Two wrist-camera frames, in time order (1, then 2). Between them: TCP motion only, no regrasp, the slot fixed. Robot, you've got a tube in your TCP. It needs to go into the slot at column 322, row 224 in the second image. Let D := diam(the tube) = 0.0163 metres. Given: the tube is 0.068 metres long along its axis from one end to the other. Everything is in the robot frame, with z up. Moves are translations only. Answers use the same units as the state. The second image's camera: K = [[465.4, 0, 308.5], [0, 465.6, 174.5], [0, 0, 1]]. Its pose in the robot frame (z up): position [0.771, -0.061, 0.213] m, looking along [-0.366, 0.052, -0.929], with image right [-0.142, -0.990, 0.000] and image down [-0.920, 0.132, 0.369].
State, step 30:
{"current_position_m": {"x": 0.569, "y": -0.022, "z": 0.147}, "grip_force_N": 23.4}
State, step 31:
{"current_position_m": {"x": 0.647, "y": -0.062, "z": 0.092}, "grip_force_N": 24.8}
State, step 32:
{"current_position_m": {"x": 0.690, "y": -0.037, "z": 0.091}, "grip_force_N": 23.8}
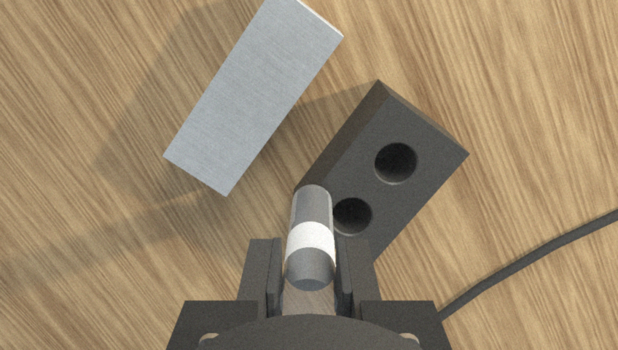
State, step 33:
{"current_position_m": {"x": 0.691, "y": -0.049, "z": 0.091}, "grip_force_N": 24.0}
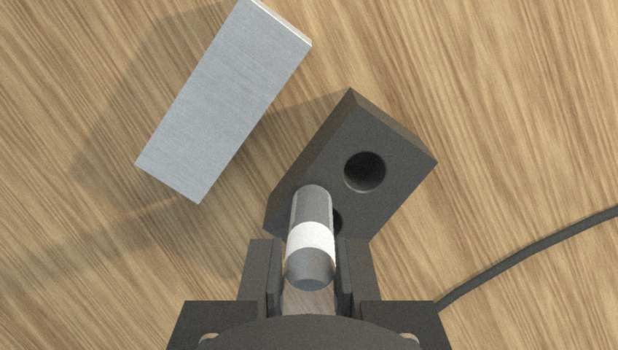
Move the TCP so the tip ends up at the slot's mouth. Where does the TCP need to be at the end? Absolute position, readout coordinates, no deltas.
{"x": 0.679, "y": -0.052, "z": 0.089}
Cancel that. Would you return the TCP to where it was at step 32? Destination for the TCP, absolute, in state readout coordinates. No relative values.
{"x": 0.690, "y": -0.037, "z": 0.091}
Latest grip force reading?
24.0 N
